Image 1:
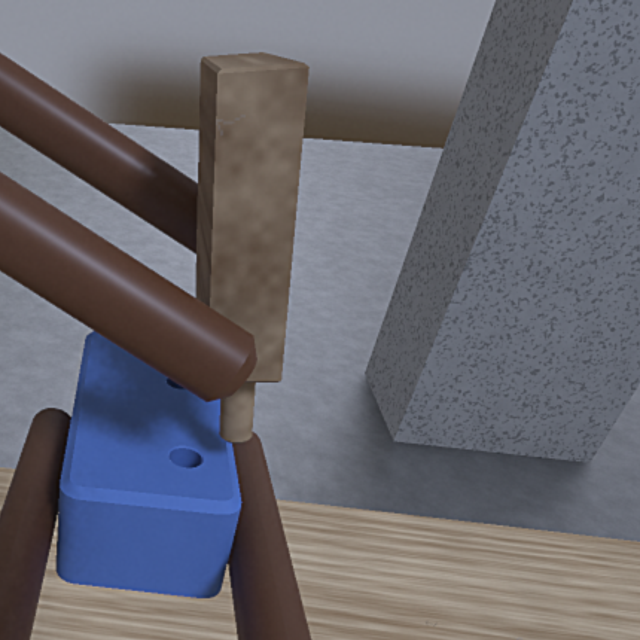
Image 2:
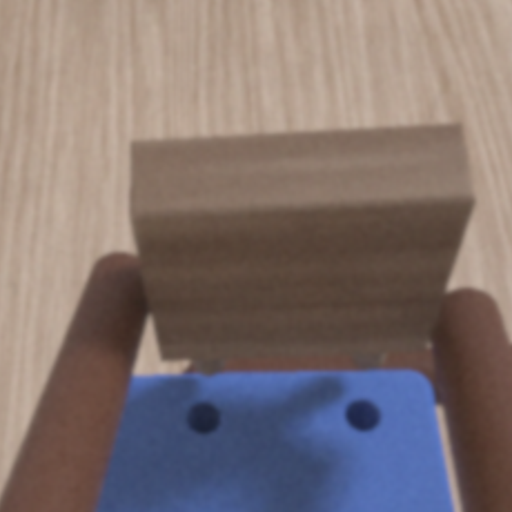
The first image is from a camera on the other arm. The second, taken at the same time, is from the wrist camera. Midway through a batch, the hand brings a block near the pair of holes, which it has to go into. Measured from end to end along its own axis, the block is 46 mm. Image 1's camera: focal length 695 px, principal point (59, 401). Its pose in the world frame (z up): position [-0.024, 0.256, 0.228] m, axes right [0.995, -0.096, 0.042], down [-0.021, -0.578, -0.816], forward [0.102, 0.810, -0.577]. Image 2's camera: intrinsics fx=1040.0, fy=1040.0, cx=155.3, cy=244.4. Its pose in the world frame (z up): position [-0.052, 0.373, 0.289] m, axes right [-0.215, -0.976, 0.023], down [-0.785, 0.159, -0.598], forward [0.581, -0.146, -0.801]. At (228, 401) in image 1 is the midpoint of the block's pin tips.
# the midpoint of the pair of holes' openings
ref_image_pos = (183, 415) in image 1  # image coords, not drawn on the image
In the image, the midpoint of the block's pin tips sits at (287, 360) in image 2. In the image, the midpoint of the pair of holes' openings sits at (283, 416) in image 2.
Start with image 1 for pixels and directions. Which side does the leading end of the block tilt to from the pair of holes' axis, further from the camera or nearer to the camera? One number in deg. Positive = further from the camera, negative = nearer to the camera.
-3
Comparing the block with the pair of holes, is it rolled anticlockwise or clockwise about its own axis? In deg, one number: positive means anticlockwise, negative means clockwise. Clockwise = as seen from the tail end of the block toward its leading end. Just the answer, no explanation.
-1
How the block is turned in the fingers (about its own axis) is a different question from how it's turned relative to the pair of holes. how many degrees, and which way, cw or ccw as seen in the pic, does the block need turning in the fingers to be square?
8° cw
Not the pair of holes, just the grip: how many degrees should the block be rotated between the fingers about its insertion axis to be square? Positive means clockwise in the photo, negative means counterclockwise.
8°
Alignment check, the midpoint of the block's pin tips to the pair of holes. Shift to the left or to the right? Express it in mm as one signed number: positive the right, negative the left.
-6.3
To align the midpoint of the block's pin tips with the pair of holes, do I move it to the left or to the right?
Left
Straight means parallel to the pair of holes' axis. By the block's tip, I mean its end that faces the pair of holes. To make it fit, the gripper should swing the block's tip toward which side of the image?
Left
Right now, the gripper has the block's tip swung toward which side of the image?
Right
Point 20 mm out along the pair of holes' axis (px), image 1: (202, 296)
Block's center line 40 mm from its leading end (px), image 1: (242, 114)
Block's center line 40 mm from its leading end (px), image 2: (295, 201)
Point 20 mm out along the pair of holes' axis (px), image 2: (296, 337)
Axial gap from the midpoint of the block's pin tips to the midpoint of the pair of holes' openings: 3.9 mm
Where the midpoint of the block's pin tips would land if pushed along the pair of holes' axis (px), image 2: (285, 374)
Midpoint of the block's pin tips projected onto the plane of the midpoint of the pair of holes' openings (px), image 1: (224, 422)
